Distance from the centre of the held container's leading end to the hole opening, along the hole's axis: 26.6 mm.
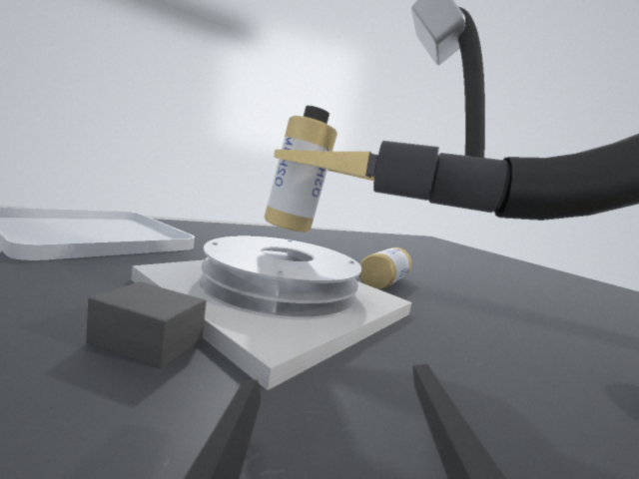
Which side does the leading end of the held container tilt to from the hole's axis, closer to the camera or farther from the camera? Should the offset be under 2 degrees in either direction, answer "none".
none
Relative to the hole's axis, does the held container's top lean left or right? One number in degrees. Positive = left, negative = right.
-5.9
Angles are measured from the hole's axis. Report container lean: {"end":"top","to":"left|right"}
{"end":"top","to":"right"}
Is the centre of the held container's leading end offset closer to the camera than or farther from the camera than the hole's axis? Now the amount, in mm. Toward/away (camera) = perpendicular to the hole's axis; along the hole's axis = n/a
Can't tell exactly from this view: probably between 7 mm closer and 11 mm farther. I'd look again from closer, or from another side.
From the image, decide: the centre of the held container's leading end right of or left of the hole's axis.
left
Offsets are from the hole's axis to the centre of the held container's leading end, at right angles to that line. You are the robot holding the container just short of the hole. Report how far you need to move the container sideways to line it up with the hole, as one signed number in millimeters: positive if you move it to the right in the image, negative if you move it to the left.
+5 mm
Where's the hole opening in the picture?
[288, 253]
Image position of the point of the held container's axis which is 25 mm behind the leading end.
[293, 199]
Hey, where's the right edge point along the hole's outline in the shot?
[313, 257]
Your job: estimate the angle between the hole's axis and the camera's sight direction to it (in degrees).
76.6
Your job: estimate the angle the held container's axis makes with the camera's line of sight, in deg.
81.0
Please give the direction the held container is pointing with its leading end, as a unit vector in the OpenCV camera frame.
[-0.28, 0.95, 0.16]
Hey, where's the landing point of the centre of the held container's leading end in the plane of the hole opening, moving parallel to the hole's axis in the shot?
[282, 253]
